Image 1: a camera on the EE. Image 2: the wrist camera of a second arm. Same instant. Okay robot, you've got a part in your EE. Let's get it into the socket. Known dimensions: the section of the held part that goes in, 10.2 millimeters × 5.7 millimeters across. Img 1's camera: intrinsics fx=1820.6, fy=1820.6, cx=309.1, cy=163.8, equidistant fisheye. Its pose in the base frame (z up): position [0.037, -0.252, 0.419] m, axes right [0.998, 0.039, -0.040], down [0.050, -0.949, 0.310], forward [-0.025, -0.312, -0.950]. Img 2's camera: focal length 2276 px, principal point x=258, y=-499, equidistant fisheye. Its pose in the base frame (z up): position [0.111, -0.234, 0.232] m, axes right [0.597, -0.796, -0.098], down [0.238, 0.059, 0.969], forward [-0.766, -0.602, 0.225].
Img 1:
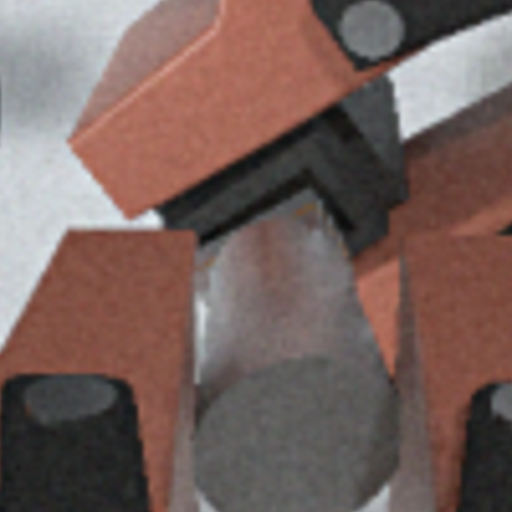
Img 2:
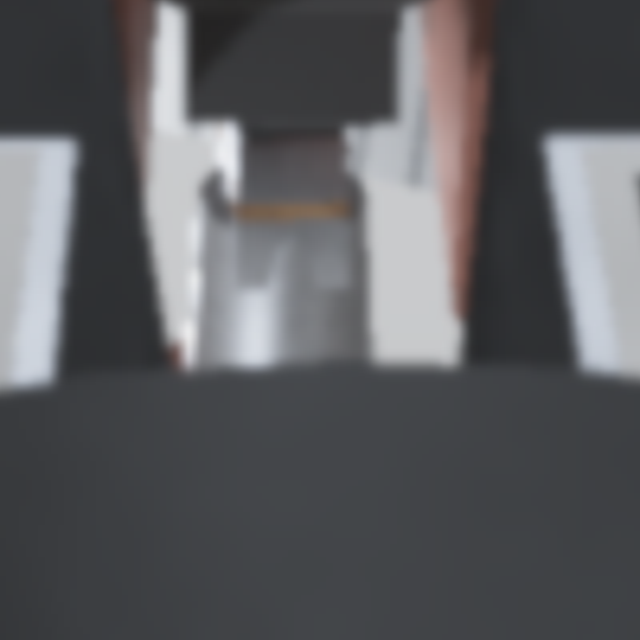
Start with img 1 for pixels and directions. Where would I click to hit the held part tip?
x=272, y=246
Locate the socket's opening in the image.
x=274, y=236
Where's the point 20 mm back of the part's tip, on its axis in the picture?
x=287, y=361
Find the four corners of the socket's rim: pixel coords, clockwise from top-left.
x=194, y=242, x=308, y=169, x=354, y=230, x=242, y=301
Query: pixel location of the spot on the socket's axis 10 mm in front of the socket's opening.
x=273, y=294
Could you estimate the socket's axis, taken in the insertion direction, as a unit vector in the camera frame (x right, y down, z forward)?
[-0.01, -0.39, 0.92]
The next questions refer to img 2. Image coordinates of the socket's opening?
x=289, y=59
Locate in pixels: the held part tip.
x=283, y=99
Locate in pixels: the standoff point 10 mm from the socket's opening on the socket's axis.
x=288, y=224
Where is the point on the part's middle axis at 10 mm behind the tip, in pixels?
x=282, y=267
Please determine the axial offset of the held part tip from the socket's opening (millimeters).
2.3
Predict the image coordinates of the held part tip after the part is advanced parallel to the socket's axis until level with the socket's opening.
x=284, y=59
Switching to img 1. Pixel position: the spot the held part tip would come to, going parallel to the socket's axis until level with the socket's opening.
x=272, y=233
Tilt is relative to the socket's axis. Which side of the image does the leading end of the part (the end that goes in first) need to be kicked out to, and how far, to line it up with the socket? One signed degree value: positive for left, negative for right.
-3°
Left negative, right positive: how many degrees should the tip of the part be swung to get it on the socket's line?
3°
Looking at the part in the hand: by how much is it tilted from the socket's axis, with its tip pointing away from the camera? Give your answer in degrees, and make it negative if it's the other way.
3
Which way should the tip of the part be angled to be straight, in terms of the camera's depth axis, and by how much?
Toward the camera, 3°
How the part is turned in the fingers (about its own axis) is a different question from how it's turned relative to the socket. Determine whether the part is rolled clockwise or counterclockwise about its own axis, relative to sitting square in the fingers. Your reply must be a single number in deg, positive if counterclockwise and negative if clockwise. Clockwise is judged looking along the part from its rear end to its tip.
31
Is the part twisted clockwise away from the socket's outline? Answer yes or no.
Yes
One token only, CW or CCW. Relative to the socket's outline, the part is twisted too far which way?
CW
